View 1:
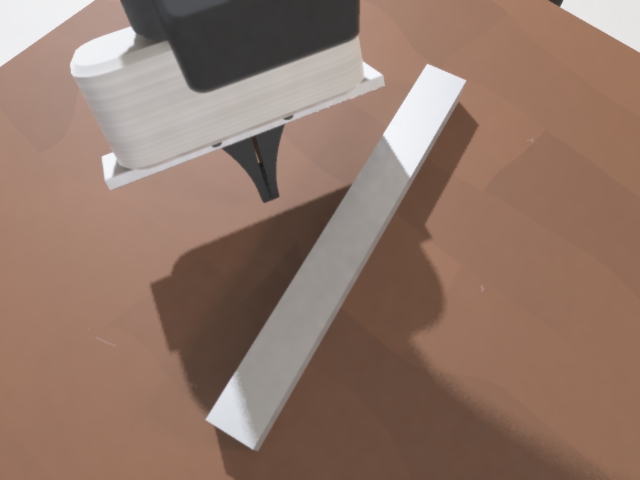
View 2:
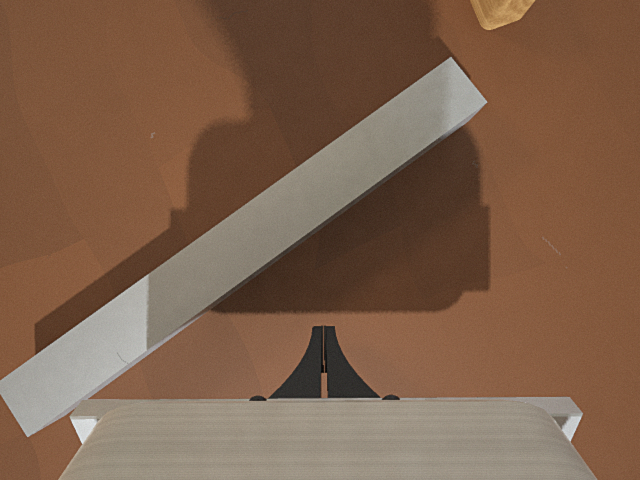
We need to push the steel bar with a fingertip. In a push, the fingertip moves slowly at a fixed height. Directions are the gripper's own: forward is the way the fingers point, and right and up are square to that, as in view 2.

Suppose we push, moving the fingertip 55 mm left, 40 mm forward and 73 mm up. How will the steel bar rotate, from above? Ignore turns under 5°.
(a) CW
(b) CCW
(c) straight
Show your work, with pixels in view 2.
The push goes from (323, 329) to (194, 132).
In view 2, it goes mostly up.
The center of mass is at (252, 241).
The push's line passes right of the center of mass.
Pushing up, right of the center of mass, turns it counterclockwise.
Answer: b
